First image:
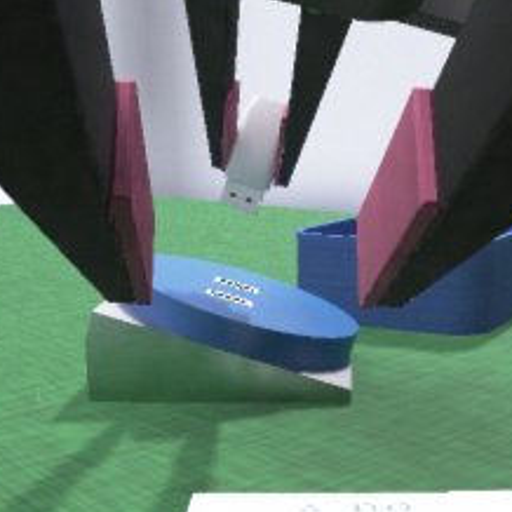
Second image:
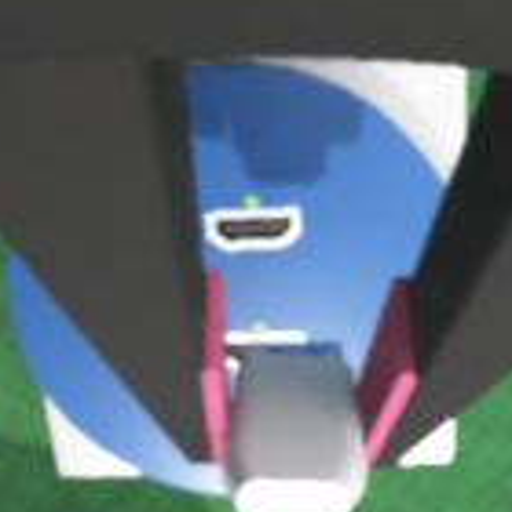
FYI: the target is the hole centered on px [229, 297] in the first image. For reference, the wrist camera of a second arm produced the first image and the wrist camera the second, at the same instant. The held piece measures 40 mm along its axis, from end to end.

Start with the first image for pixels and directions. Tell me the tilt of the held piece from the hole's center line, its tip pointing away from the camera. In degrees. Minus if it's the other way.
-1
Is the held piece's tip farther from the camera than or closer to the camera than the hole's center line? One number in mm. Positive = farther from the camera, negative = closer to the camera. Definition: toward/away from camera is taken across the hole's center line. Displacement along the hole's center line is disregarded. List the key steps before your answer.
The first image: tip at (238, 208), hole at (229, 297)
The second image: tip at (295, 352), hole at (253, 229)
Let g be the gap along the axis, d the offset away from the first image's camera, and s the offset to the right in the first image
s ≈ -5.6 mm
In the first image it looks 31.4 mm out along the axis: 0.98 g + 0.21 d = 31.4
In the second image it looks 18.5 mm out along the axis: 0.27 g + 0.94 d + 0.2 s = 18.5
Solving: g = 29.4 mm, d = 12.4 mm
Final answer: 12.4
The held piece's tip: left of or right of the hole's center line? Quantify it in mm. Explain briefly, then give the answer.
Tip at (238, 208), hole at (229, 297)
Gap along the axis ≈ 29.5 mm
Pushed straight in, it lands at (216, 286)
Its miss has a component of 15.7 px left
Scale that way ≈ 2.8 px/mm
Offset = 15.7 / 2.8 = 5.6 mm
Final answer: Left, 5.6 mm
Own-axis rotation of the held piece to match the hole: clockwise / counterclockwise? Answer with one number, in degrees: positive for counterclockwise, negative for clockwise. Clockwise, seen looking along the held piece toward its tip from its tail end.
4
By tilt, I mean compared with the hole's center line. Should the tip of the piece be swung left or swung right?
It should be swung right.
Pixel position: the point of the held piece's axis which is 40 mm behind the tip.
(272, 101)
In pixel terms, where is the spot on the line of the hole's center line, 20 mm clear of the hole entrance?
(245, 243)
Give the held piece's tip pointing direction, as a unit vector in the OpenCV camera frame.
[-0.30, 0.93, 0.22]
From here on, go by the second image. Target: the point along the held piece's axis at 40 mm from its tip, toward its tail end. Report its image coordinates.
(292, 502)
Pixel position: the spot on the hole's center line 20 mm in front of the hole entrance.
(250, 262)
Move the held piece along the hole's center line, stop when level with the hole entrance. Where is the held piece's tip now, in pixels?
(291, 288)
